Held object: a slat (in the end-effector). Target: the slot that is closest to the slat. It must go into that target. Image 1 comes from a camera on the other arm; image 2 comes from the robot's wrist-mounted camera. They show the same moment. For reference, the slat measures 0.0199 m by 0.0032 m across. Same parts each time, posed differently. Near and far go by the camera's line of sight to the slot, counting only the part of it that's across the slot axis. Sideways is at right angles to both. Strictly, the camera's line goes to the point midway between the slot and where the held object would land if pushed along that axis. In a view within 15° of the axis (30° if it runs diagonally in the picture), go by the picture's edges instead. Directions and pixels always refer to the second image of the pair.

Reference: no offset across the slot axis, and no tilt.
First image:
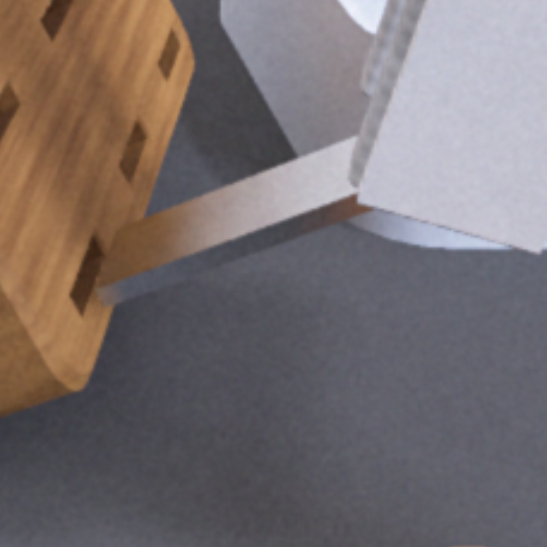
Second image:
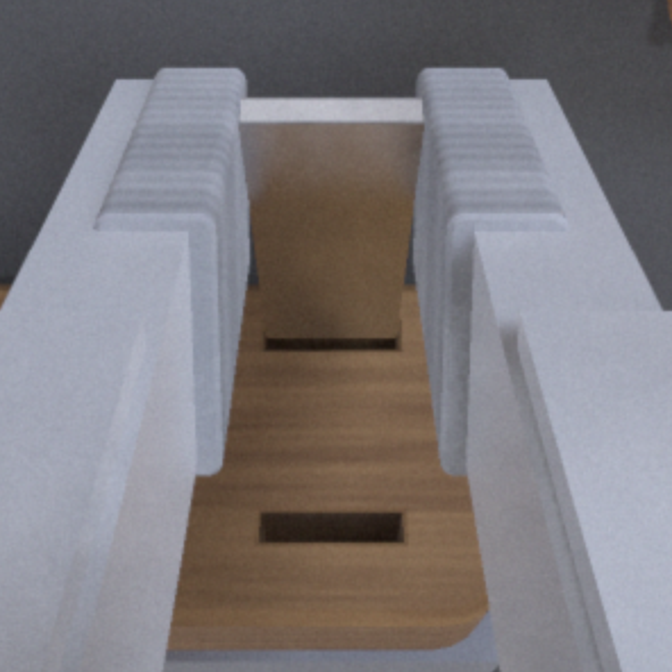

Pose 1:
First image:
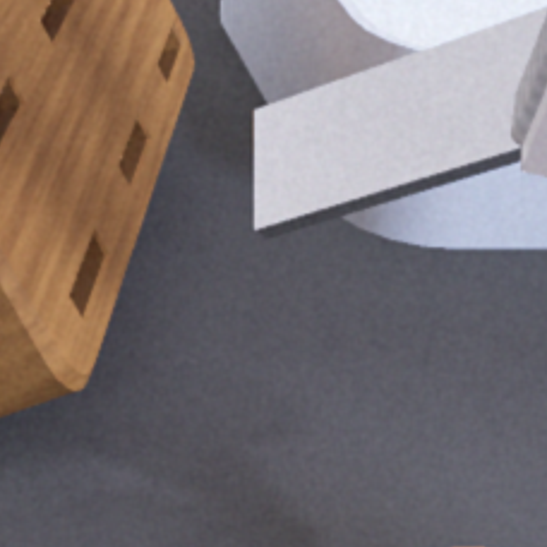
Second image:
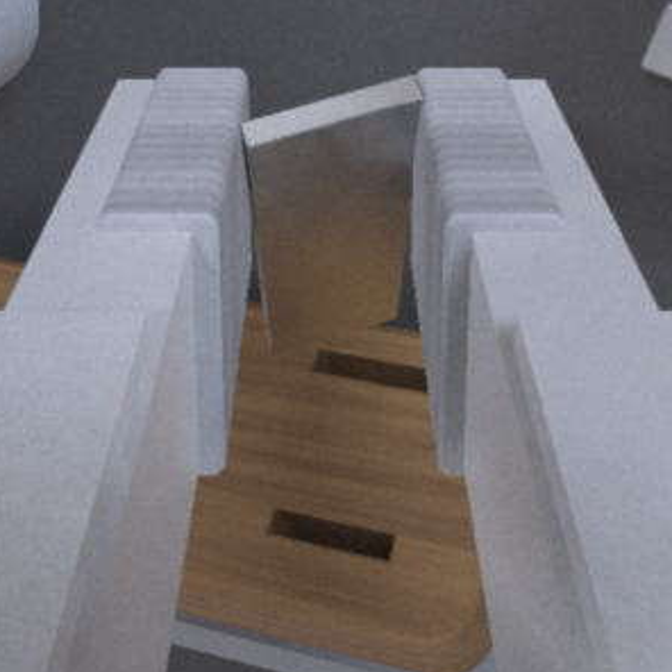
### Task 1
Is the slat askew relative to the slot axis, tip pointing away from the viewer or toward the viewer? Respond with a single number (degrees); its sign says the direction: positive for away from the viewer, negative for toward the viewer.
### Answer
8
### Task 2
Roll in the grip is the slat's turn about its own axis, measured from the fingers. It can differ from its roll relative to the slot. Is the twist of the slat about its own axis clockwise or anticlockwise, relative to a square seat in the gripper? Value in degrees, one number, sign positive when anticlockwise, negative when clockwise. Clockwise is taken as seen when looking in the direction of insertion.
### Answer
18

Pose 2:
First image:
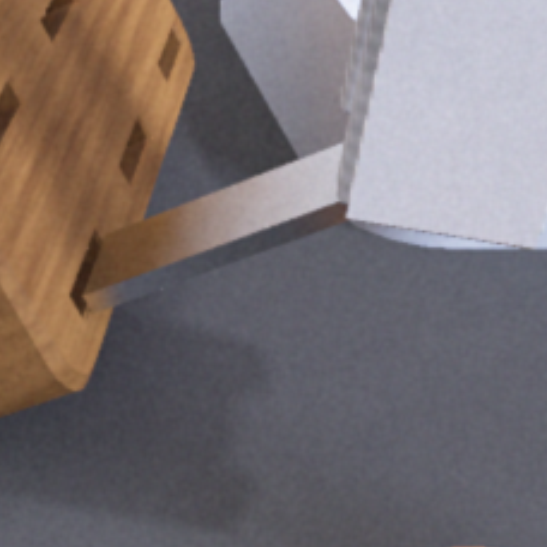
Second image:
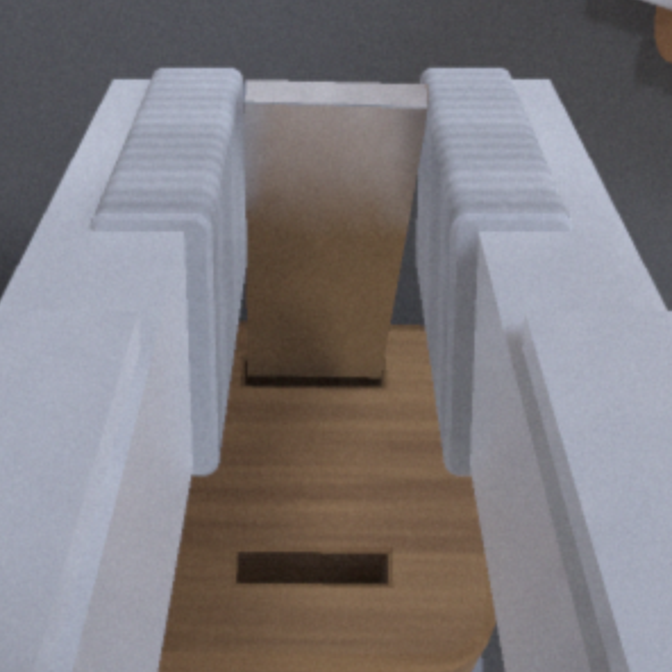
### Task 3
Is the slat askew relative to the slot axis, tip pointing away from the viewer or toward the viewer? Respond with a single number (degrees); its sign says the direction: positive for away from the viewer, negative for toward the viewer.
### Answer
0
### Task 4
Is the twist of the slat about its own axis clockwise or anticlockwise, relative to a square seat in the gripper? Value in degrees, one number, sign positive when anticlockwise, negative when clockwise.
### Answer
0

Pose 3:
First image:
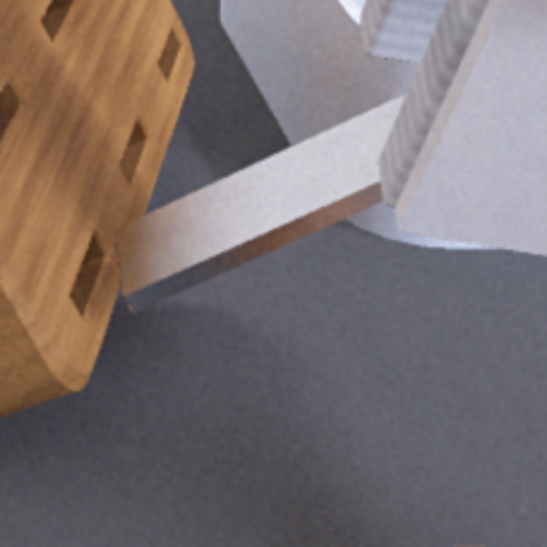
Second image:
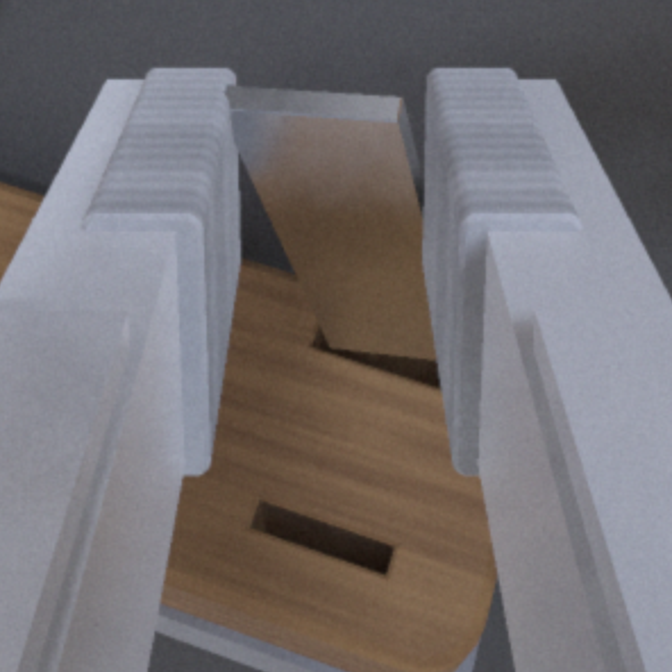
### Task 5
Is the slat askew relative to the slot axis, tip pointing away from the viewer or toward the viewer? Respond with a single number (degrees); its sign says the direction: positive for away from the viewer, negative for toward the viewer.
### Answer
-2
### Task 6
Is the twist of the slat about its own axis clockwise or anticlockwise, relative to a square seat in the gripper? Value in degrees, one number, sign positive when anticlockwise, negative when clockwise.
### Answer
-11

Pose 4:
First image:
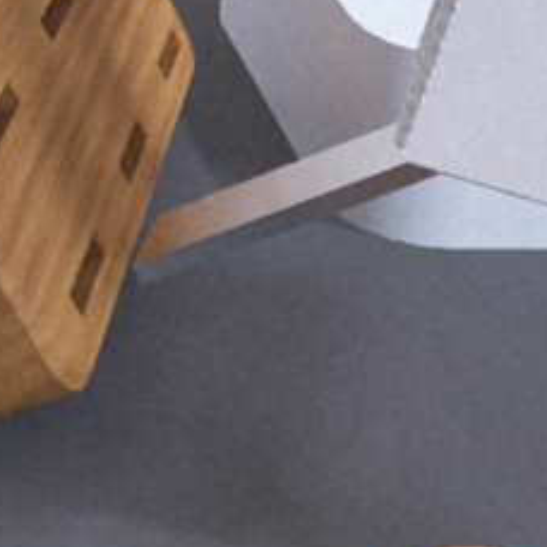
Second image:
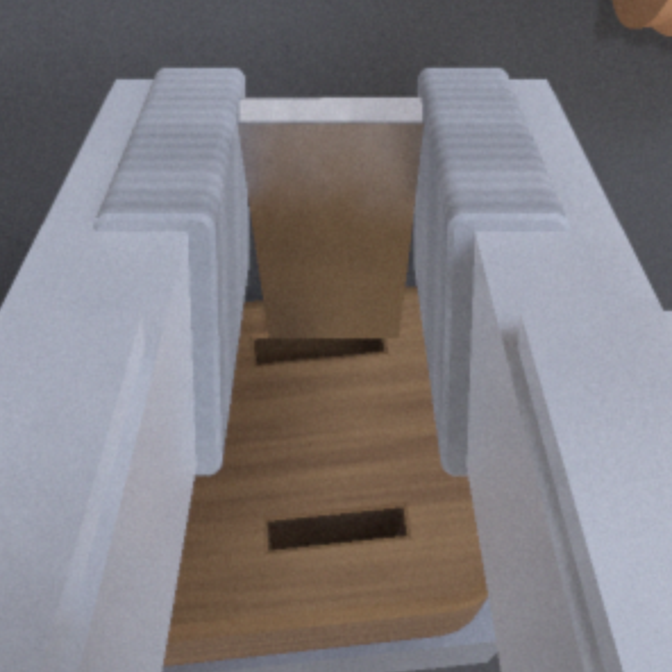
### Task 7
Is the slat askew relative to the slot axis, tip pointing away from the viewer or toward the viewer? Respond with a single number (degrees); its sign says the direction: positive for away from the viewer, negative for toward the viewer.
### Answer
0
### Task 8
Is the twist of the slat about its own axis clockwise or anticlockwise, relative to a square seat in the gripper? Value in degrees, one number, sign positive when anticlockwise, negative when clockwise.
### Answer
0
